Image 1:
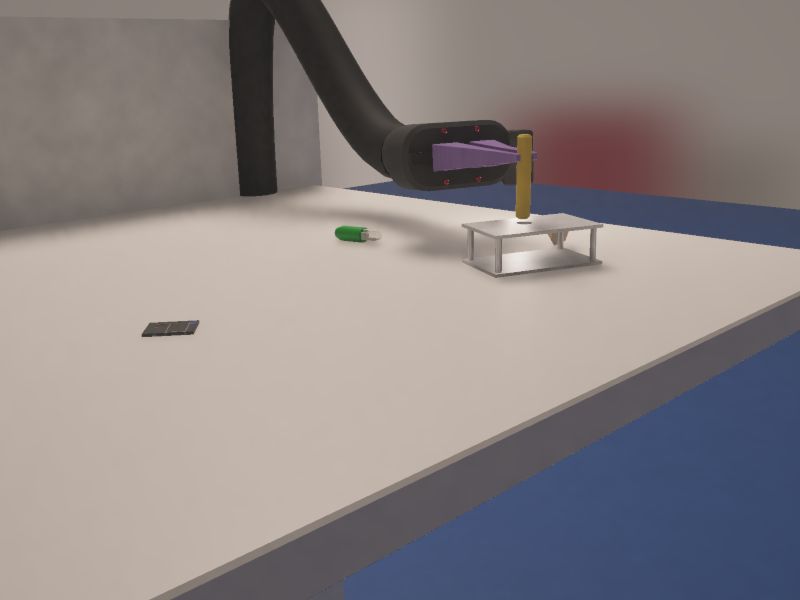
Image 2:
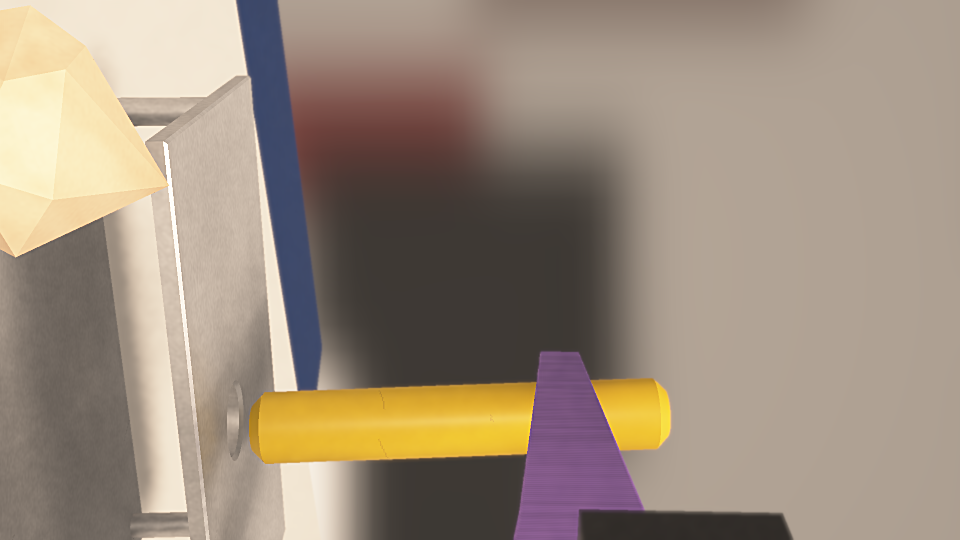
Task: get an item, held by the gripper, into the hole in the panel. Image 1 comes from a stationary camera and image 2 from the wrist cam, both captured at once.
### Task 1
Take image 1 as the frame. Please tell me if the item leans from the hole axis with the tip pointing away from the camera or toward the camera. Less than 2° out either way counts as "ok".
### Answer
ok
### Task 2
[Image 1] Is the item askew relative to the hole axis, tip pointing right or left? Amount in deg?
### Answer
Left, 0.9°
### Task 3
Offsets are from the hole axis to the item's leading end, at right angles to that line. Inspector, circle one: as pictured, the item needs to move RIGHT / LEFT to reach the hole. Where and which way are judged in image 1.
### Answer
Right
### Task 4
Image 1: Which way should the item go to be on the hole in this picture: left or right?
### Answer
right
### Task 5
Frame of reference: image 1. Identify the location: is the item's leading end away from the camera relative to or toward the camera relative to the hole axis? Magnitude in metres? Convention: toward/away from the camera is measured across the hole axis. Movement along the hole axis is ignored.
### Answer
Away, 0.0012 m
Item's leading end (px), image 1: (522, 218)
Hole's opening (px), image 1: (524, 222)
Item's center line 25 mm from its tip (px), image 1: (523, 187)
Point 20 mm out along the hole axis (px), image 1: (524, 198)
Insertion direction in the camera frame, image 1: [0.03, 0.96, 0.27]
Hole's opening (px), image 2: (235, 420)
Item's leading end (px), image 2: (254, 428)
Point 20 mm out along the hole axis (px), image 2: (358, 417)
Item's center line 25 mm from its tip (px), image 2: (408, 422)
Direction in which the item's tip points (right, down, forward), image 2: [-1.00, 0.03, -0.02]
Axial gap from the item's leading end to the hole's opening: 0.0033 m
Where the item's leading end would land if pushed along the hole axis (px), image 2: (233, 428)
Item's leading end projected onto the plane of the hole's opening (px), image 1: (522, 222)
